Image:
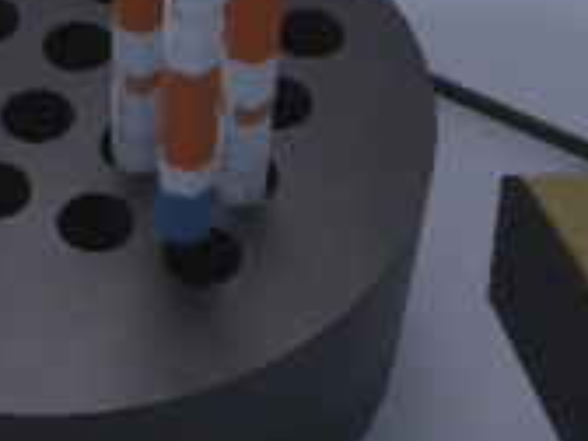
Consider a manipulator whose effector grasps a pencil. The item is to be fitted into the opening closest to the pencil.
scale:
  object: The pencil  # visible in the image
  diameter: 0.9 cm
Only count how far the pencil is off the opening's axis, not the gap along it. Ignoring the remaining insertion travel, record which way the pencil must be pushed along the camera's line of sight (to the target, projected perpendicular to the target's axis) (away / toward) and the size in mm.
Toward, 3.5 mm
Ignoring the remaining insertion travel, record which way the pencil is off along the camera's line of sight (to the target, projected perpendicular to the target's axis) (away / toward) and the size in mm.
Away, 3.5 mm
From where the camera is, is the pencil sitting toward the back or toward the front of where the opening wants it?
back
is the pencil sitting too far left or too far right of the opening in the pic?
too far left
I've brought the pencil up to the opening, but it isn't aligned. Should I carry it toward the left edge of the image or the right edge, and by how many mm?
The right edge, 3.2 mm
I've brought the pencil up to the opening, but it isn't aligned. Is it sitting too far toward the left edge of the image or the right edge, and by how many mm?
The left edge, 3.2 mm
